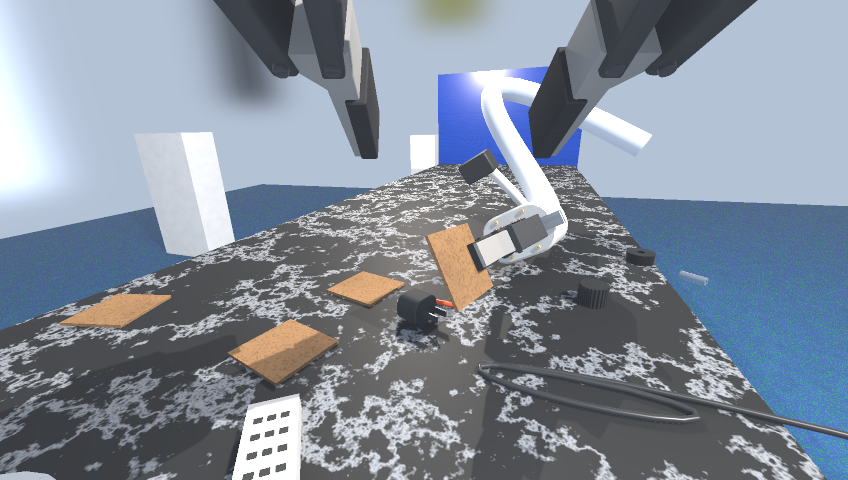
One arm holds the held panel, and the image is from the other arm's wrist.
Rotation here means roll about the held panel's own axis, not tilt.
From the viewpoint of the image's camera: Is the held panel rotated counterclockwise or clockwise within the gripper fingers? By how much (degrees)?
Clockwise, 1.6 degrees
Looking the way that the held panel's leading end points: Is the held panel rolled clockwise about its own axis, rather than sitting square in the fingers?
No
